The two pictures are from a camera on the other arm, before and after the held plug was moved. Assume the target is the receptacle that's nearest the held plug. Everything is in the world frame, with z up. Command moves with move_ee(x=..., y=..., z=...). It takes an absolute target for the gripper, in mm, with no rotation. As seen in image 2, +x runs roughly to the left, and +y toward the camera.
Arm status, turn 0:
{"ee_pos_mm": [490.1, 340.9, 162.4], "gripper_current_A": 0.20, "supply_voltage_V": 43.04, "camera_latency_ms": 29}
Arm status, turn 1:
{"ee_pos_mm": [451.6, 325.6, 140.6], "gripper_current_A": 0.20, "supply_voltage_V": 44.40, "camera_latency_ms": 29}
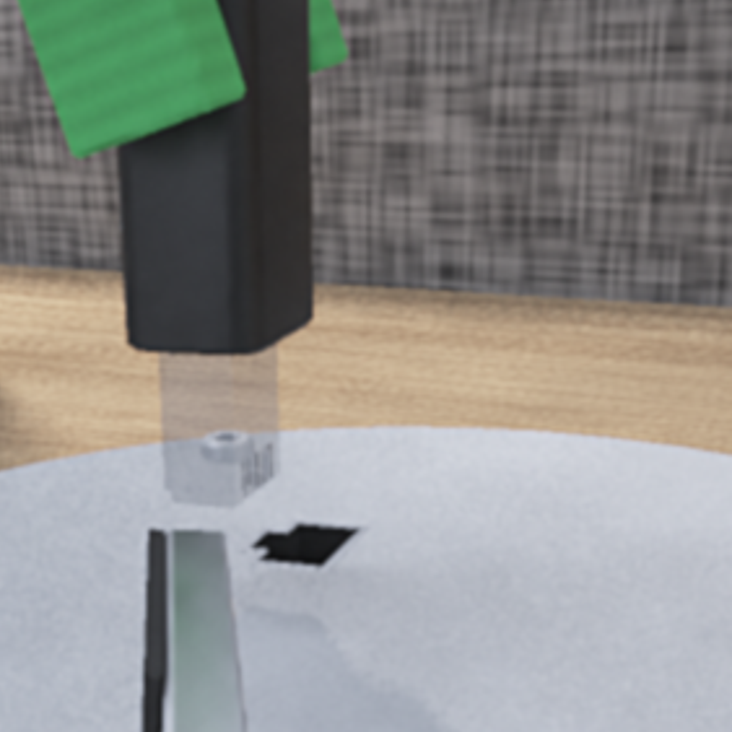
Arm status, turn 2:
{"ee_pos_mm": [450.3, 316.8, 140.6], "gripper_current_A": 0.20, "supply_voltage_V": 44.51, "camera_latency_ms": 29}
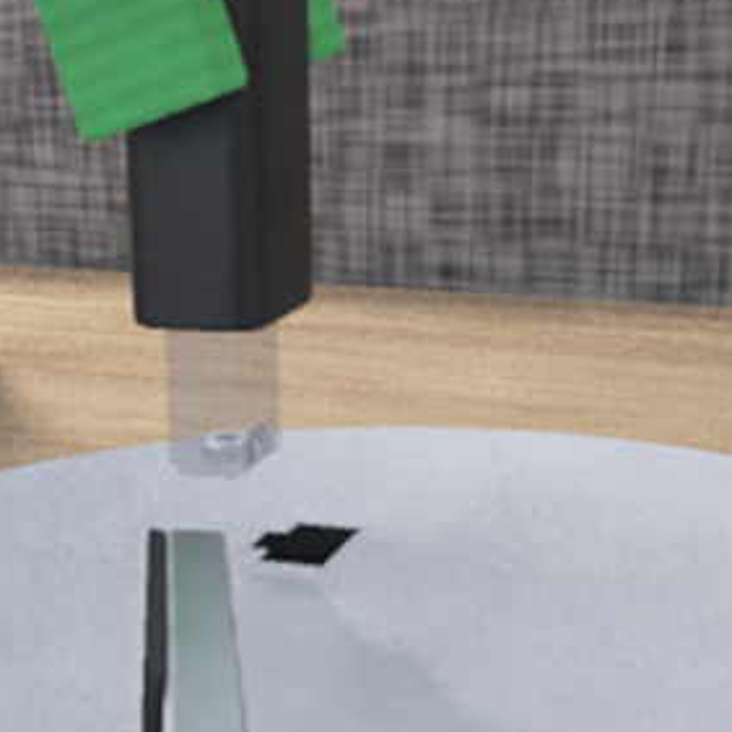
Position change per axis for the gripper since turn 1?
[-1.3, -8.8, 0.0]

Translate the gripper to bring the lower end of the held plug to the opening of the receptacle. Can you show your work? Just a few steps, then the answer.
Now at [450.3, 316.8, 140.6]
Move by [-8.1, -0.8, -9.8]
x: 450.3 - 8.1 = 442.2
y: 316.8 - 0.8 = 316.0
z: 140.6 - 9.8 = 130.8
So: move_ee(x=442.2, y=316.0, z=130.8)

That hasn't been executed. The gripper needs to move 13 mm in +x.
move_ee(x=463.3, y=316.8, z=140.6)
